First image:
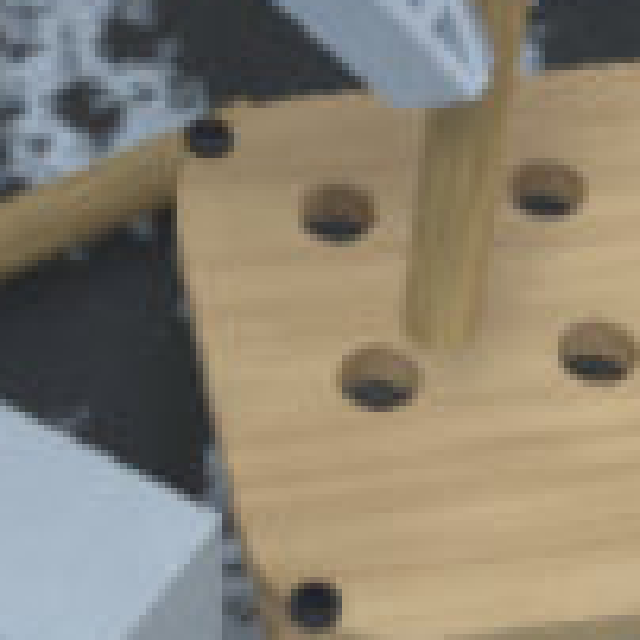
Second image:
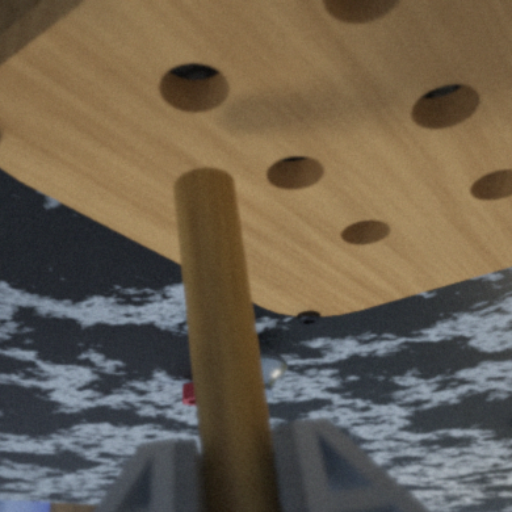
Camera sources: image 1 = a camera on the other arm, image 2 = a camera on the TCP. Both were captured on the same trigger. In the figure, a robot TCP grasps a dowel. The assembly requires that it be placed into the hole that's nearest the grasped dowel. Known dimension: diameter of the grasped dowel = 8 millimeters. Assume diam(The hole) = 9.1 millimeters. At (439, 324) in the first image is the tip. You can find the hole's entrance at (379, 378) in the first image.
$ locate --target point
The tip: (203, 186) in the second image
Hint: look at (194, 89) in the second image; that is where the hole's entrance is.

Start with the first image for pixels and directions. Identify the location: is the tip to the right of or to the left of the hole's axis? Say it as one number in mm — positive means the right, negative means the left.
5.8
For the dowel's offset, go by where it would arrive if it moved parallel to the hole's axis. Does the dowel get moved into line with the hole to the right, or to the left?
left
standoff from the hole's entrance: 10.9 mm
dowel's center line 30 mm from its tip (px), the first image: (471, 93)
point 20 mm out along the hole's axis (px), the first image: (389, 249)
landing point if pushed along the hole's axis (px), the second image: (203, 119)
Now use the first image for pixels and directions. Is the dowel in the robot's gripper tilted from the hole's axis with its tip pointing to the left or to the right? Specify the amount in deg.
left, 1 degree
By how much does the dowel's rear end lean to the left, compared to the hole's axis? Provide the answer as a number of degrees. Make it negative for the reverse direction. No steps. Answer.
-1
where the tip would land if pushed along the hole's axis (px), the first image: (431, 392)
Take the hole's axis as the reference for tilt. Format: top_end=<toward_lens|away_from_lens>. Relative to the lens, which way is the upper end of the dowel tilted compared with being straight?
top_end=away_from_lens
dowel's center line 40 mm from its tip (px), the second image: (243, 497)
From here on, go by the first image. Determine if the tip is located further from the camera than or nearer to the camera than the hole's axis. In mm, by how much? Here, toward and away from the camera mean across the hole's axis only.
nearer, 1.4 mm
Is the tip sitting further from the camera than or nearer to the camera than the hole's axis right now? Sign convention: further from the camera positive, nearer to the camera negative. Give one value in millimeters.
-1.4
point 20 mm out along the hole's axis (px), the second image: (195, 223)
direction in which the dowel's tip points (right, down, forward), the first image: [-0.07, 0.60, 0.79]
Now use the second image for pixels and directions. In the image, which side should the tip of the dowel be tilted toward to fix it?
Right
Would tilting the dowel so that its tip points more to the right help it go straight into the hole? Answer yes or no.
yes
